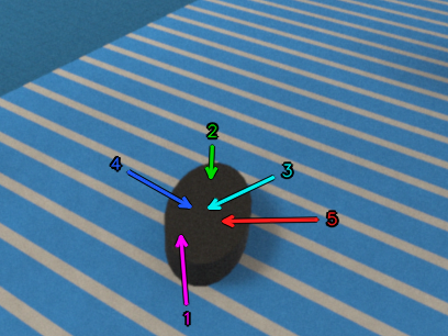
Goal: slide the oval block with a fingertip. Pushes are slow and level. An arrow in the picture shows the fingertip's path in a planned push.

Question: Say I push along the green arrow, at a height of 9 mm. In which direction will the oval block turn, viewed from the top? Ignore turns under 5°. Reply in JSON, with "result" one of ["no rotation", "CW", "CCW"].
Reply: {"result": "no rotation"}
